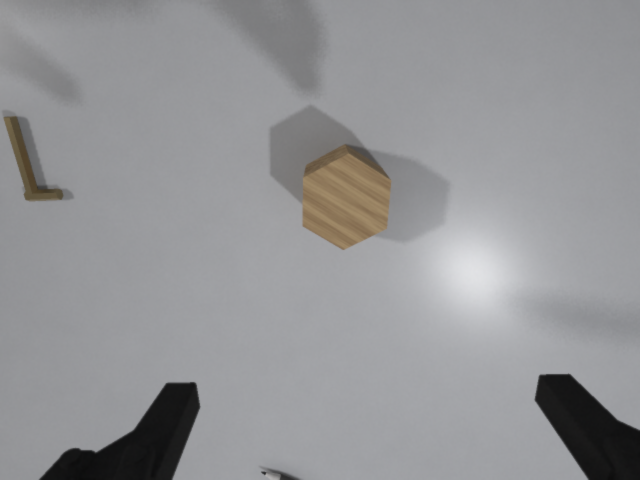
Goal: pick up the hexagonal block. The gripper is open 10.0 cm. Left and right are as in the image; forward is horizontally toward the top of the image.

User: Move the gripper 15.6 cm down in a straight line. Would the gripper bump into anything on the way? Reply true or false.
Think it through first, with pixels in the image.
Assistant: Path of the gripper's tip: (366, 391) to (343, 226)
Height above the table: 14.2 cm to -1.4 cm
After 14.2 cm, a finger hits the table at (262, 228).
Answer: true
